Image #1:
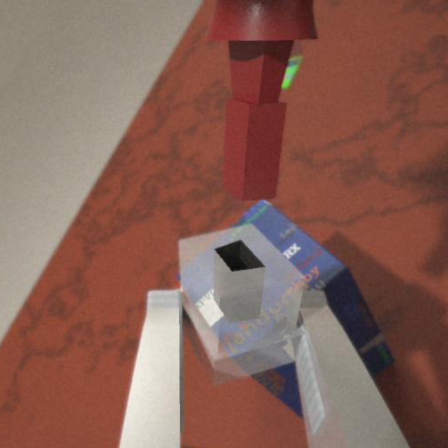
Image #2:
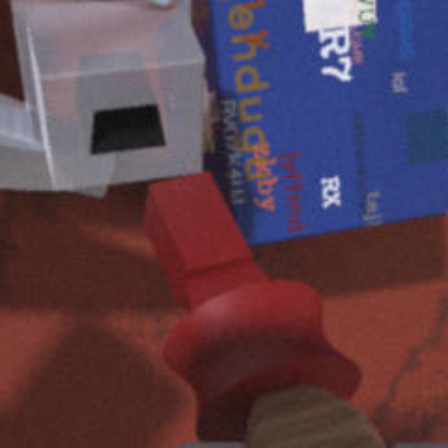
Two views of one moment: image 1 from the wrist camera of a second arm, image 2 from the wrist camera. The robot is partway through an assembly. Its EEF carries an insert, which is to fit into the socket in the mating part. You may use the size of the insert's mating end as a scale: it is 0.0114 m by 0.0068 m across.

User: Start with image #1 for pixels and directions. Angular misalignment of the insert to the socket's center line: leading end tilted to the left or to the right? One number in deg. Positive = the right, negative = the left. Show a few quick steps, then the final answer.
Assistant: Leading end at (246, 192)
30 mm back along its center line: (261, 14)
If it were straight, that would be at (258, 15)
The difference has a component of 2.8 px to the right
At about 6.22 px/mm, that's 2.8 / 6.22 = 0.5 mm
Its back end leans asin(0.5 / 30) = 1° that way, so its leading end points to the left
Final answer: -1
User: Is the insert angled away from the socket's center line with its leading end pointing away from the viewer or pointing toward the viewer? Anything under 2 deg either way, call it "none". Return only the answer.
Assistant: toward
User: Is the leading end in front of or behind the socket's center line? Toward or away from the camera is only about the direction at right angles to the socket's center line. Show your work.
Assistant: Image #1: leading end at (246, 192), socket at (237, 256)
Image #2: leading end at (178, 195), socket at (127, 129)
Let g be the gap along the axis, d the offset away from image #1's camera, and s the offset to the right in image #1
s ≈ 1.0 mm
In image #1 it looks 13.0 mm out along the axis: 0.83 g + 0.55 d = 13.0
In image #2 it looks 4.2 mm across the axis (right is positive): 0.76 d - 0.65 s = 4.2
Solving: g = 11.4 mm, d = 6.4 mm
Final answer: behind
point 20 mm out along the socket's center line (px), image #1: (243, 164)
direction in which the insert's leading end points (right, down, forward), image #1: [0.01, 0.82, 0.57]
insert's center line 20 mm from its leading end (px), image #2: (226, 295)
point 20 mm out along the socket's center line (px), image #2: (154, 217)
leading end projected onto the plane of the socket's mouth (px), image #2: (161, 148)
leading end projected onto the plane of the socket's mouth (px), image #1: (243, 240)
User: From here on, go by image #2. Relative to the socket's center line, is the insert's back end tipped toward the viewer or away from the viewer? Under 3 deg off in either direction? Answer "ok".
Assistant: away
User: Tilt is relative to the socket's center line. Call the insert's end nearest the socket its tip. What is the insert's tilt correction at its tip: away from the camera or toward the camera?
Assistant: The tip needs 6° away from the camera.
